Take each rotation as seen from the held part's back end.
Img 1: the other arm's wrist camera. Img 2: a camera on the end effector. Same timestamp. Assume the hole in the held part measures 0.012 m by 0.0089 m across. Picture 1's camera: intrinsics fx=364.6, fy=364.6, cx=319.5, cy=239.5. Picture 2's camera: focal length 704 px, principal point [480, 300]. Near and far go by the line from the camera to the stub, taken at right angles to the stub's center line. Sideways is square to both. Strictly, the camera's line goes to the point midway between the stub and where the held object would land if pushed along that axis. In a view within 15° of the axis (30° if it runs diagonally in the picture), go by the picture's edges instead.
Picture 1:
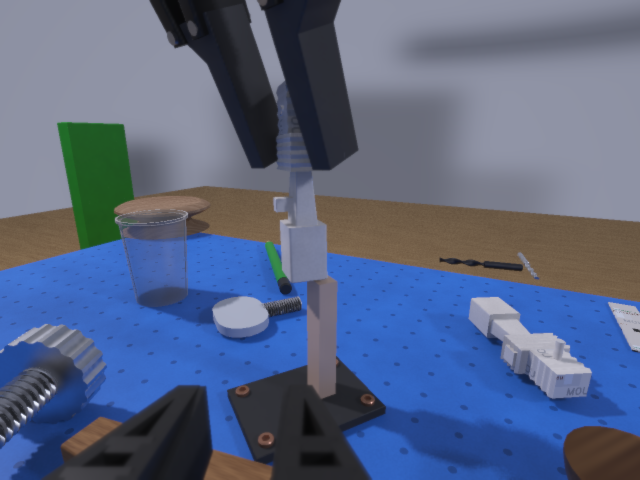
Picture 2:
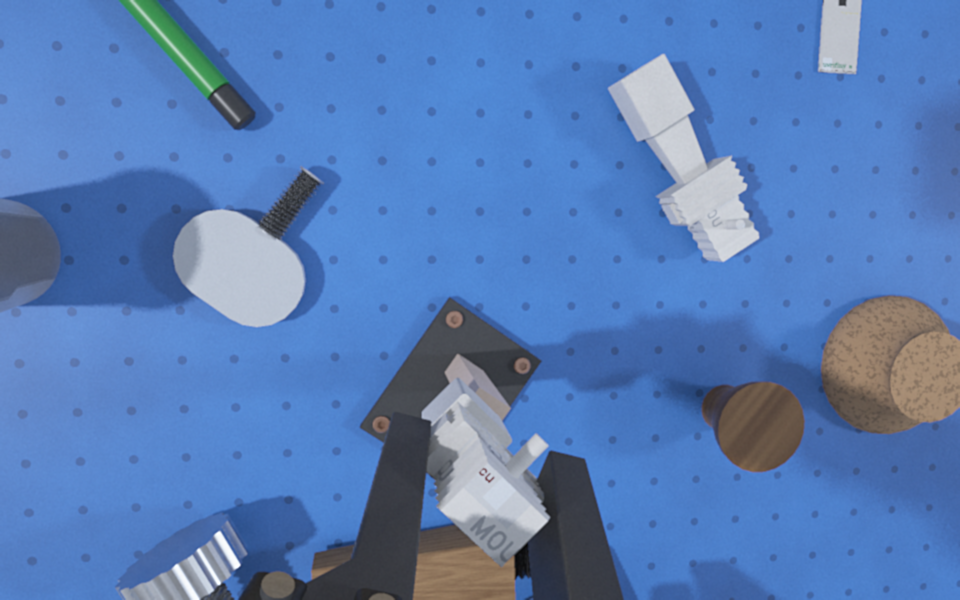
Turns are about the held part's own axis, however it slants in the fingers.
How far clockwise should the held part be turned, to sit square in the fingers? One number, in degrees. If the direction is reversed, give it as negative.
-30
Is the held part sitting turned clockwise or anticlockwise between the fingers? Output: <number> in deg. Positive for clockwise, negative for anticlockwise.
30
